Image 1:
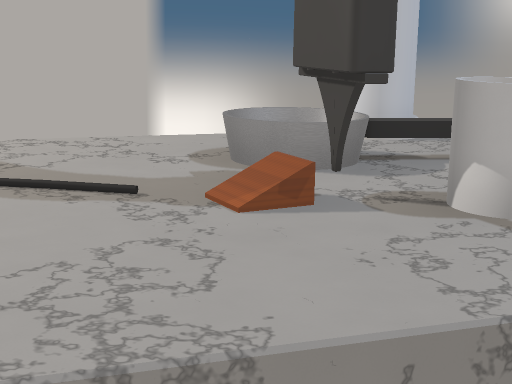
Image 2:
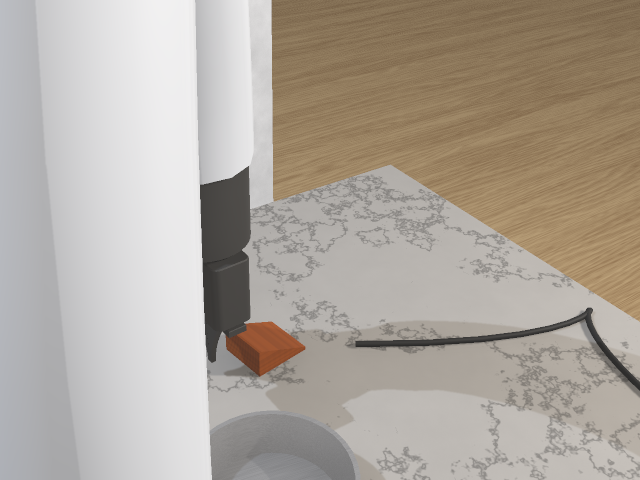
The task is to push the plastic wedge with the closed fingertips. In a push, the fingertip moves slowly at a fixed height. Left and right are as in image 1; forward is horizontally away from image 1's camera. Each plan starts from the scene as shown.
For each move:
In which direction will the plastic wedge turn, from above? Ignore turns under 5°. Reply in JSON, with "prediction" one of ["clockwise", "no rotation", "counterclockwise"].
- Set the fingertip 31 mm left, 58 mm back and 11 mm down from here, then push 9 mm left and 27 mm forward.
{"prediction": "no rotation"}
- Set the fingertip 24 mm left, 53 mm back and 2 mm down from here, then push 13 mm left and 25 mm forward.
{"prediction": "no rotation"}
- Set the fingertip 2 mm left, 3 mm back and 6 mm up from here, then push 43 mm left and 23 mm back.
{"prediction": "clockwise"}
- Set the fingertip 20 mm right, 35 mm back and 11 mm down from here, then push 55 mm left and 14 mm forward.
{"prediction": "clockwise"}
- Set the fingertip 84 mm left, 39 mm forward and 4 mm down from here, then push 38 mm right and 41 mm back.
{"prediction": "clockwise"}
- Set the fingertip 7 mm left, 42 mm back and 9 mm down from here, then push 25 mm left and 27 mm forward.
{"prediction": "counterclockwise"}
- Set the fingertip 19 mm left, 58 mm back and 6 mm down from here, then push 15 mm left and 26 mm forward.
{"prediction": "no rotation"}
